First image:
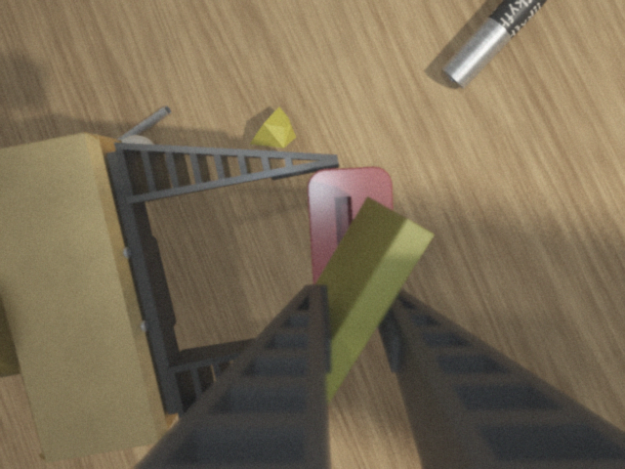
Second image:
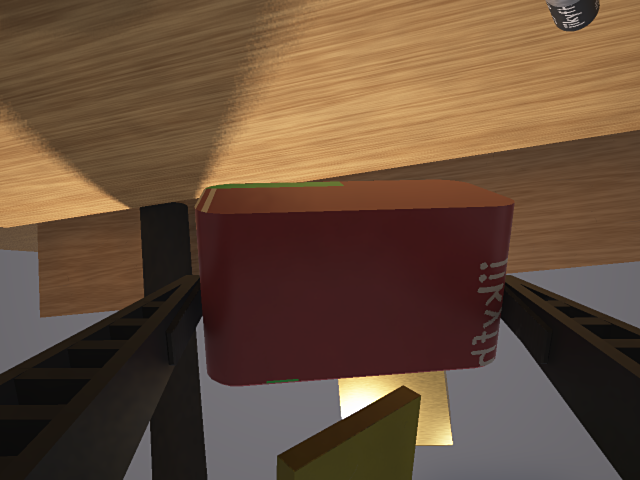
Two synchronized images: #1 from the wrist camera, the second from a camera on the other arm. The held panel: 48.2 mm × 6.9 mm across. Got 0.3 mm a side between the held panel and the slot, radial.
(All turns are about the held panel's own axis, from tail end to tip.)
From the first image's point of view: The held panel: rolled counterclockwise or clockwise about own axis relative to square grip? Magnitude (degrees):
31° clockwise

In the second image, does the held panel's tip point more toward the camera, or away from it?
toward

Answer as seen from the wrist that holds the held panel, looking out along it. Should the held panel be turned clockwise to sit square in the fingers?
no

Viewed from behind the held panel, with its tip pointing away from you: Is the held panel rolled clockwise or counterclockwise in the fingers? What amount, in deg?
31° clockwise

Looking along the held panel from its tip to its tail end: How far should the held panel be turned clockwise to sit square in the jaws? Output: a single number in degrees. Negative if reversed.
31
